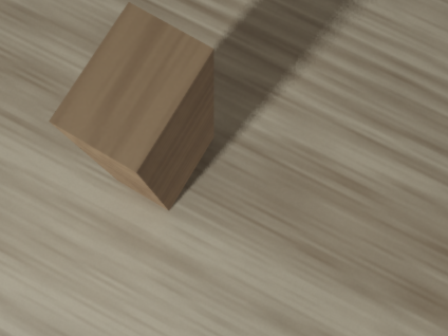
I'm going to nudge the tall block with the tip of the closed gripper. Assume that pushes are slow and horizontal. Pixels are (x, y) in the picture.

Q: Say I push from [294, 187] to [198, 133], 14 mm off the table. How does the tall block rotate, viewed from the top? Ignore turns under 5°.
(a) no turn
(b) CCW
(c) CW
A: b
